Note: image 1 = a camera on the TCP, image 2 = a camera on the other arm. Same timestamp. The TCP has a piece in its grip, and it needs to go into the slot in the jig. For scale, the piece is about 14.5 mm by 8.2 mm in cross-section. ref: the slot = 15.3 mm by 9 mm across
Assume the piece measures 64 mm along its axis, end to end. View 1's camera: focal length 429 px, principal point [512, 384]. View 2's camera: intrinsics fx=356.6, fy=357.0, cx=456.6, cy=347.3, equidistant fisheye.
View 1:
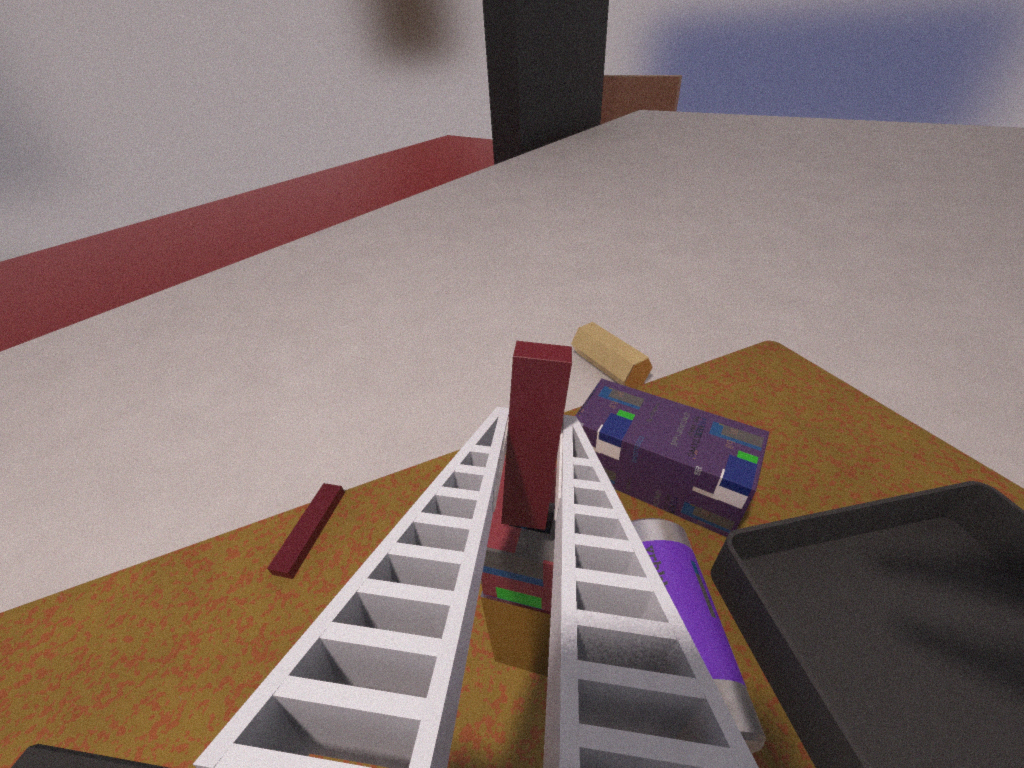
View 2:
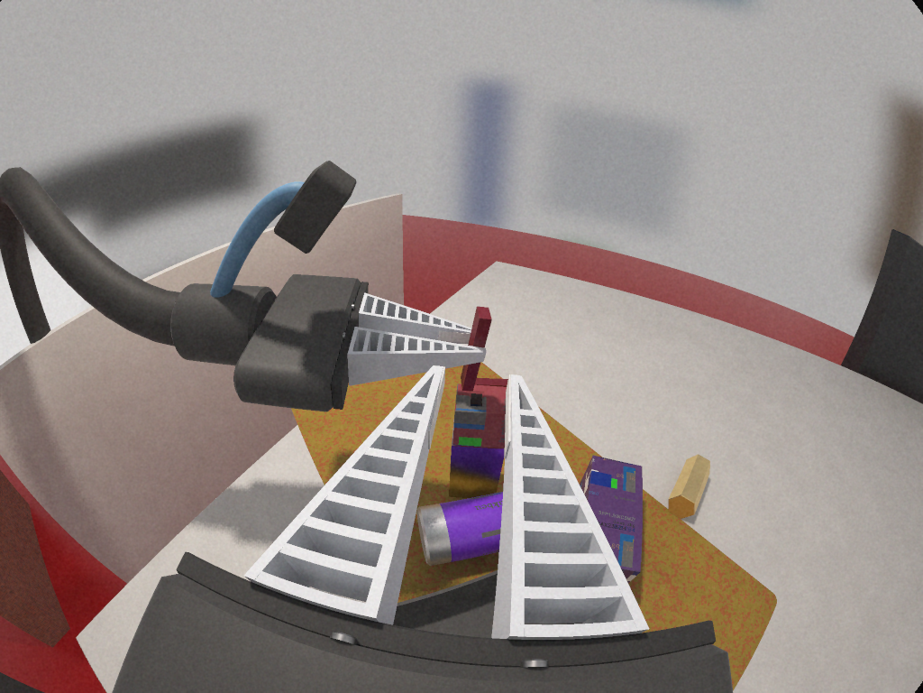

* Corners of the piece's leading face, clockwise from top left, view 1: [504, 504], [546, 510], [545, 530], [501, 524]
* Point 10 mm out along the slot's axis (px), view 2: [477, 388]
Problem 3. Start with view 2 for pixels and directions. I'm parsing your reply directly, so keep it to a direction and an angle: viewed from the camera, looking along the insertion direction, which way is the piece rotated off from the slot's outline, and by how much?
counterclockwise 8°
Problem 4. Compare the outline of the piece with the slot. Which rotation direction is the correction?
Clockwise
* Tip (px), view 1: [524, 516]
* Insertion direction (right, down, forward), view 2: [-0.05, 0.84, 0.54]
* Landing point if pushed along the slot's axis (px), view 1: [525, 537]
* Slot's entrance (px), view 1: [531, 516]
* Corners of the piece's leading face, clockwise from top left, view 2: [460, 377], [470, 378], [472, 391], [462, 390]
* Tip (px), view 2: [466, 384]
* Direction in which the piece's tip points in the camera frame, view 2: [-0.16, 0.78, 0.60]
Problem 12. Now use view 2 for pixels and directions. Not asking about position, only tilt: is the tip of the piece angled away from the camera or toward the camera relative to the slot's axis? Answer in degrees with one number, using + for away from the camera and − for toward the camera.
5
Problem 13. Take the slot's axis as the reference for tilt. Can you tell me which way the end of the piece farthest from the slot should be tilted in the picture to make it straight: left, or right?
Left
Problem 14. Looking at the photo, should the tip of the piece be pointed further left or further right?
It should be pointed further right.
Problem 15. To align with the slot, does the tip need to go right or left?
Right
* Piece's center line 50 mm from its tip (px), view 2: [479, 330]
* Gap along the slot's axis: 12.8 mm
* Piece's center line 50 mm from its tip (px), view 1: [538, 397]
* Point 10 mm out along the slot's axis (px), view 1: [531, 500]
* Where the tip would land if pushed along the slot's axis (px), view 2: [465, 397]
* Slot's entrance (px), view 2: [476, 398]
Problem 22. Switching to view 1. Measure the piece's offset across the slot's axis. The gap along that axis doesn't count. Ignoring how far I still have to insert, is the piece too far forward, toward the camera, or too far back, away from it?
It's too far forward.
